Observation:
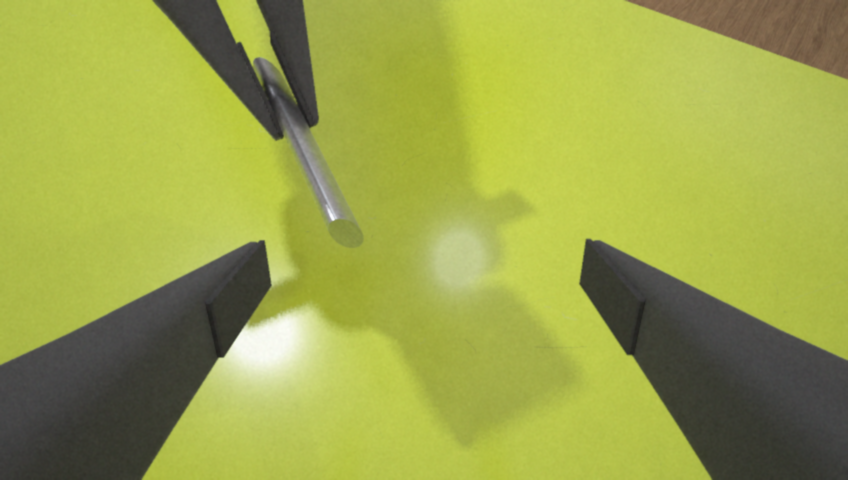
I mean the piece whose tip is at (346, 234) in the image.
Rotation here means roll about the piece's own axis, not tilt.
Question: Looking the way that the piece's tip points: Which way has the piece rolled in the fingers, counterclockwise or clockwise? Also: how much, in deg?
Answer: Clockwise, 15 degrees
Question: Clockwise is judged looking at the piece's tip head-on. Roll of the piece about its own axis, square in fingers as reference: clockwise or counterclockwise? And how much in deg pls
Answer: Counterclockwise, 15 degrees
